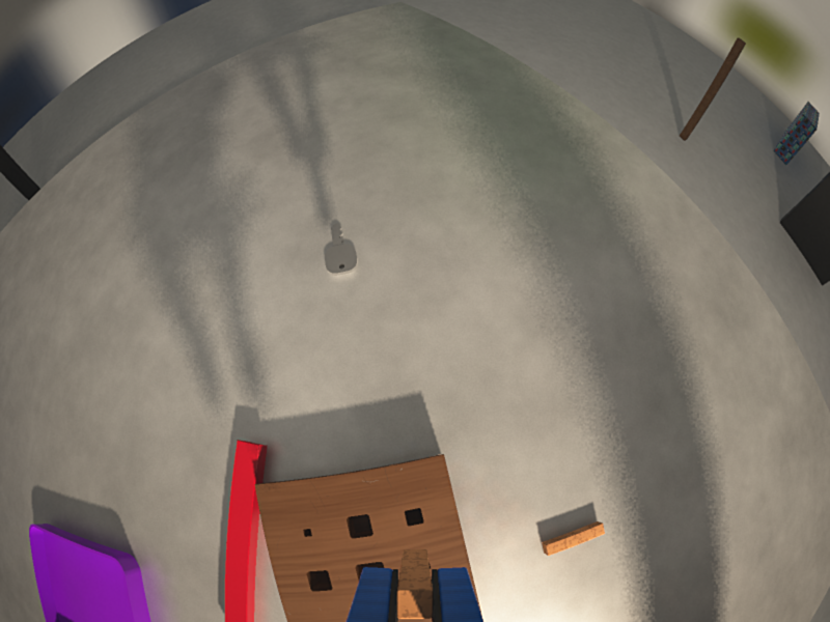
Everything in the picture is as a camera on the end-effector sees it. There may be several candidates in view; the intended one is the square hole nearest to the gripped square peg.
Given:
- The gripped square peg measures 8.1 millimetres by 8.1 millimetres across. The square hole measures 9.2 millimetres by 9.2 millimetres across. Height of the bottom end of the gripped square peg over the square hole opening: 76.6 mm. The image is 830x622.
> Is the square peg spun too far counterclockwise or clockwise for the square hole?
Clockwise

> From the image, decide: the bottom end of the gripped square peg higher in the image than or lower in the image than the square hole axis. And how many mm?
2 mm lower

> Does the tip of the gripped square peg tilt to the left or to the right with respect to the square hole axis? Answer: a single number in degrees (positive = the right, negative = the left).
0

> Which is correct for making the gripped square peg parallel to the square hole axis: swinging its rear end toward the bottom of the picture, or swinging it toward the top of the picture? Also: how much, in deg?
1° down
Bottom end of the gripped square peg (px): [414, 560]
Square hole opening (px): [414, 517]
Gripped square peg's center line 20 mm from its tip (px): [414, 578]
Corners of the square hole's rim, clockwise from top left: [403, 510], [420, 507], [424, 523], [407, 526]
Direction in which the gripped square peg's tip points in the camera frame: [0.00, 0.40, 0.92]
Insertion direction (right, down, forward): [0.00, 0.39, 0.92]
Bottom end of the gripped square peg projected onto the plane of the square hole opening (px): [414, 520]
